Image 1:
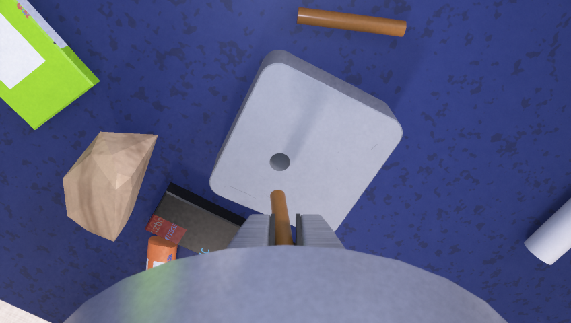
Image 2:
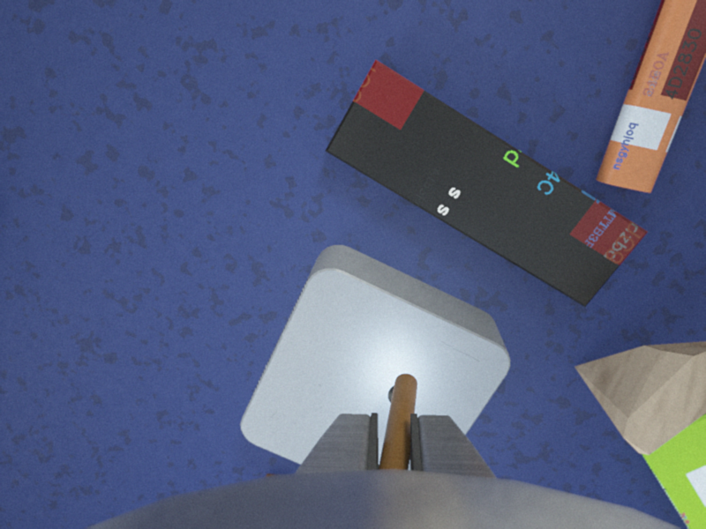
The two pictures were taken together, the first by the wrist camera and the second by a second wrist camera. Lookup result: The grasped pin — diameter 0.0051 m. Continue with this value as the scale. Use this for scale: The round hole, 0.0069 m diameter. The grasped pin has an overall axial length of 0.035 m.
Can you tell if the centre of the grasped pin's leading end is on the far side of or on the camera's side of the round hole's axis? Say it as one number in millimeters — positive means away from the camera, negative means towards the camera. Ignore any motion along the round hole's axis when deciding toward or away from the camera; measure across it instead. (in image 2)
-8.4

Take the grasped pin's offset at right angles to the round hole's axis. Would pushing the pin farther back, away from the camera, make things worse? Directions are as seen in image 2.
No

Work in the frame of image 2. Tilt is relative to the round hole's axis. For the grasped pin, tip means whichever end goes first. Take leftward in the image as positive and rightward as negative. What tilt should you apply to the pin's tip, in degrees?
6°

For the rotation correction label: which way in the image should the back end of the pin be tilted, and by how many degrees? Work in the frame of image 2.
Right, 6°

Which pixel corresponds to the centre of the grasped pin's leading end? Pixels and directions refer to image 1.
[277, 195]

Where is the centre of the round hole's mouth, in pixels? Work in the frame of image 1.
[279, 162]

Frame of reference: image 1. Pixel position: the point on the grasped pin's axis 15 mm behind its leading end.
[281, 224]

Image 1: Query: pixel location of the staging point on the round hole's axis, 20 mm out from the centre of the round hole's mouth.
[278, 194]

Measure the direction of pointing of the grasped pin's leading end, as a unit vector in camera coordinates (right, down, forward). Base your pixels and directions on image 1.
[-0.10, -0.50, 0.86]

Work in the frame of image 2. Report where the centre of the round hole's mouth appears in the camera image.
[402, 395]

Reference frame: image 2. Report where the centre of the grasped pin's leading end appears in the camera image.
[406, 383]

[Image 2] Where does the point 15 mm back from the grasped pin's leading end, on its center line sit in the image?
[400, 424]

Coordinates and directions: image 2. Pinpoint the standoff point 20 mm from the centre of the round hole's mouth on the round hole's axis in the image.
[403, 452]

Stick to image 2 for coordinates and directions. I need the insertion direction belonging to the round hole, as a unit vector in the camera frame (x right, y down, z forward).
[0.06, -0.33, 0.94]

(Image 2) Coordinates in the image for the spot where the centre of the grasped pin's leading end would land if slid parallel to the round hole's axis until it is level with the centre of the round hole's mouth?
[405, 364]

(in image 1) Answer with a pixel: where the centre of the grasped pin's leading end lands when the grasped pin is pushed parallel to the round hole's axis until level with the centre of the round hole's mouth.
[277, 183]

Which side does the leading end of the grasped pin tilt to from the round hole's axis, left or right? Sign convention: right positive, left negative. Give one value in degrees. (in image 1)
-6

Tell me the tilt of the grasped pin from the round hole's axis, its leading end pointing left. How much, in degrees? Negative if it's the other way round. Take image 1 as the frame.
6
